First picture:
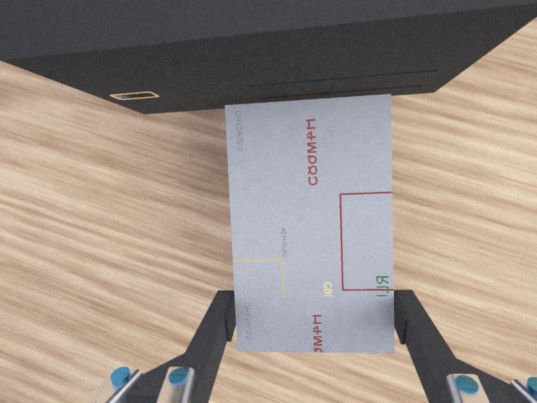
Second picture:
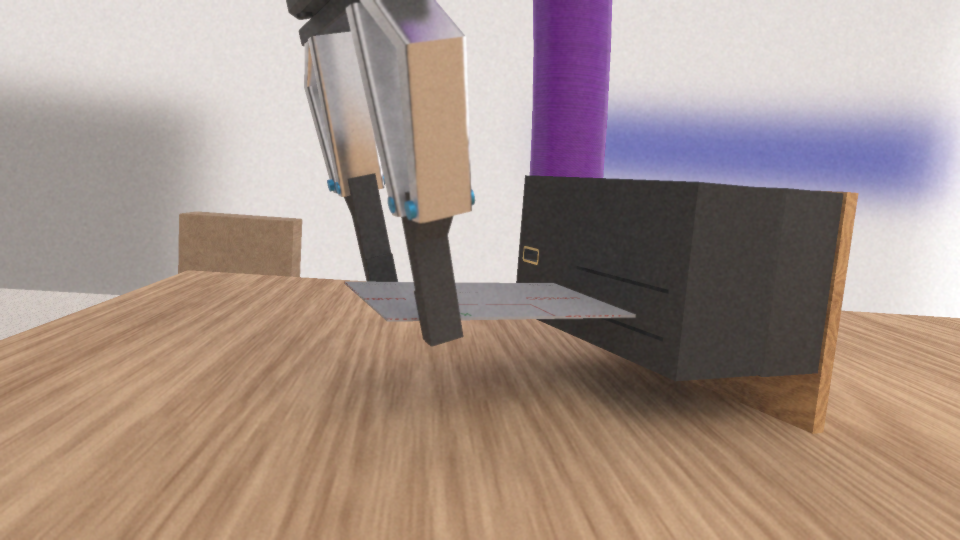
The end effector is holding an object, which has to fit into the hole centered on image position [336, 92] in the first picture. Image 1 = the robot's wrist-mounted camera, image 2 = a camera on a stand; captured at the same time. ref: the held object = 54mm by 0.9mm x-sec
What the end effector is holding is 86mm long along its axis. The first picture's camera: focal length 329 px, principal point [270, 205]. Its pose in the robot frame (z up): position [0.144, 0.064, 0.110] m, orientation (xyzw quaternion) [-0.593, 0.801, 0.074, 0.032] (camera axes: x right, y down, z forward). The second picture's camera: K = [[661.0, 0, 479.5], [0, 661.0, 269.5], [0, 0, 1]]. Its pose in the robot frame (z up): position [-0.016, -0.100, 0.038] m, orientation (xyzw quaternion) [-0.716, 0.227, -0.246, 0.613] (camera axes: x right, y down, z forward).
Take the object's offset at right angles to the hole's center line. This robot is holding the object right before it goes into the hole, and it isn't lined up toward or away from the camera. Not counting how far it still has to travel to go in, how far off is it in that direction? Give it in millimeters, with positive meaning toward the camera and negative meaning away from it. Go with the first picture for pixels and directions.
+7 mm
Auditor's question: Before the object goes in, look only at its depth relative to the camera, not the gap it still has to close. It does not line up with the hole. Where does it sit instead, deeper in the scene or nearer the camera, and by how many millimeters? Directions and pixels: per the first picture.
Nearer the camera, 7 mm
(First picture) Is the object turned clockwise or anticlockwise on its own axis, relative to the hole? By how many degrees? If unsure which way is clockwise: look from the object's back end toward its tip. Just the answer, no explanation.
2° clockwise
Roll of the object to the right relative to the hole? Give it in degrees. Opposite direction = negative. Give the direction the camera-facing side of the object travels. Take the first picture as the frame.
2
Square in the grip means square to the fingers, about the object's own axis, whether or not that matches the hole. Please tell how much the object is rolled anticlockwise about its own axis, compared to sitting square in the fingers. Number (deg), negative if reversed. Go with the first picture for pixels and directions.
0
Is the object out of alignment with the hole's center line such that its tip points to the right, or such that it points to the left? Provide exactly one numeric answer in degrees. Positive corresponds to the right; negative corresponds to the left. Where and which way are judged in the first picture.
0
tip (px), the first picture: [305, 99]
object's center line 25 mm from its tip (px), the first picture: [308, 176]
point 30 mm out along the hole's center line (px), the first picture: [339, 180]
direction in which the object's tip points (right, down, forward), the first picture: [-0.04, -1.00, -0.07]
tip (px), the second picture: [591, 298]
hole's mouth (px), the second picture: [613, 321]
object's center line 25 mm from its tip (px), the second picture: [531, 298]
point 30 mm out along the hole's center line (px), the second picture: [540, 322]
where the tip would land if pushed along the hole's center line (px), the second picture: [598, 298]
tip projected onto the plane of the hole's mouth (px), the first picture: [305, 89]
